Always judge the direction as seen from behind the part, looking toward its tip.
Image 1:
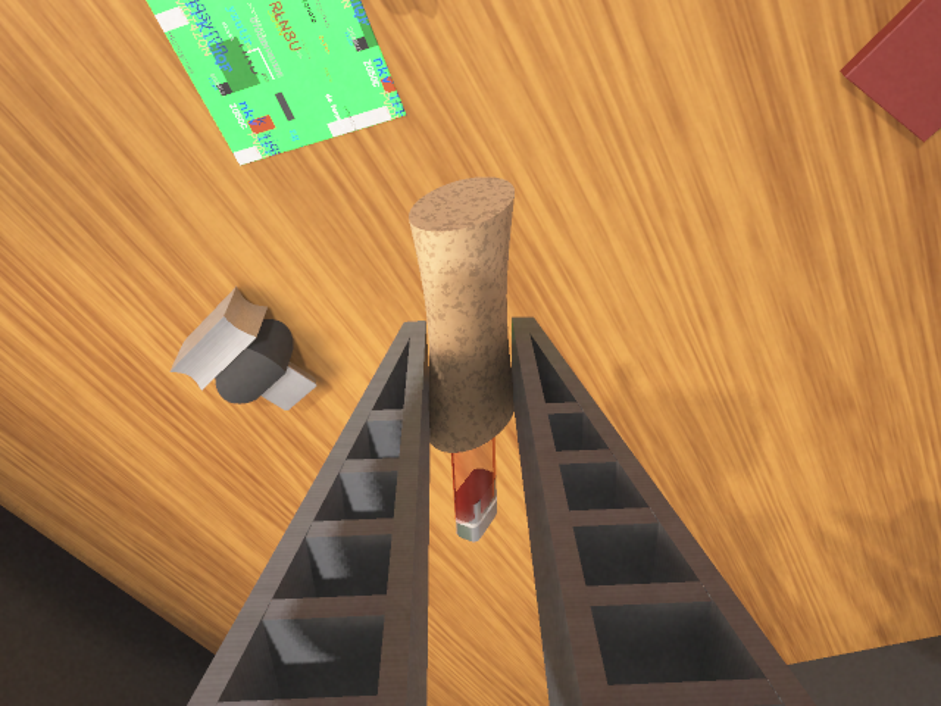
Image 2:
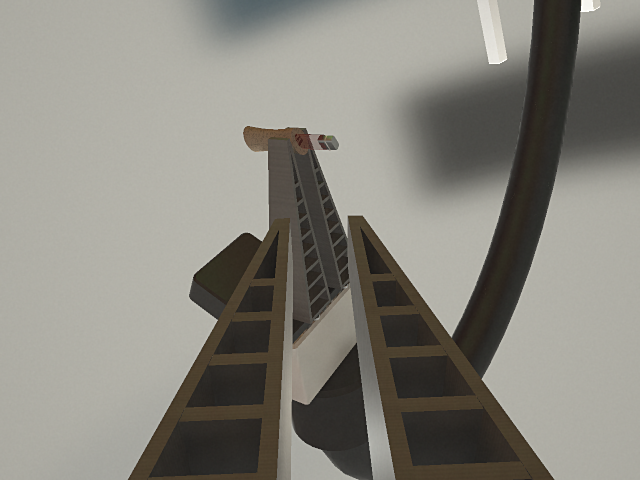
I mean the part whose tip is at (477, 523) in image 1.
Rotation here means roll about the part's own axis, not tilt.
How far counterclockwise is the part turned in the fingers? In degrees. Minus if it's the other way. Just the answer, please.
-29.8
